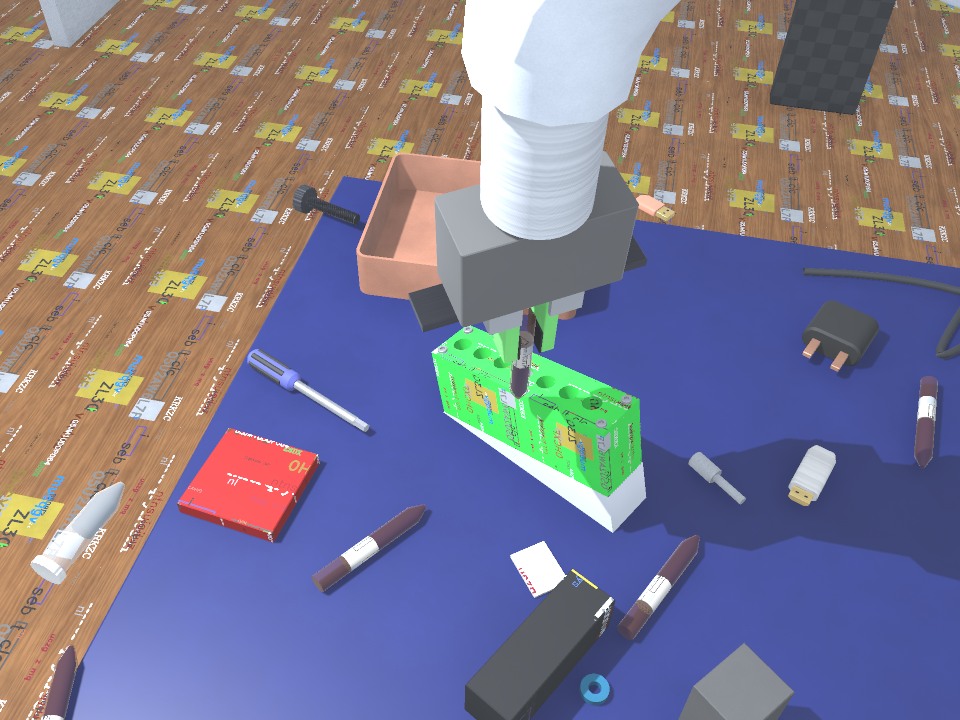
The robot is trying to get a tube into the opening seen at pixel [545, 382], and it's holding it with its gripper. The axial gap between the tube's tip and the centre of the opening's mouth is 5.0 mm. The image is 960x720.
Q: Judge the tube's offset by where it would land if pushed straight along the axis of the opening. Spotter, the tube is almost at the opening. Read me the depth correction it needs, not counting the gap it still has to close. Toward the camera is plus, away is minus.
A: -17.1 mm
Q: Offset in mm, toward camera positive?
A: 17.1 mm
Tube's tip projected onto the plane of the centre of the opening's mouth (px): (519, 403)
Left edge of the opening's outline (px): (536, 383)
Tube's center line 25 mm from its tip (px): (520, 375)
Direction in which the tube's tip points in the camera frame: [-0.01, 0.54, 0.84]
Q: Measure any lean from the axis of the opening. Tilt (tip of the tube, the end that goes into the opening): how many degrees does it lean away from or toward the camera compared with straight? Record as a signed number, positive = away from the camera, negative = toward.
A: 19°
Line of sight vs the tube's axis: 31 degrees
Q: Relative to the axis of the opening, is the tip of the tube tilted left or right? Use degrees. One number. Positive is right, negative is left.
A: -7
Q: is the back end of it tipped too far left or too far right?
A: right
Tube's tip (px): (518, 397)
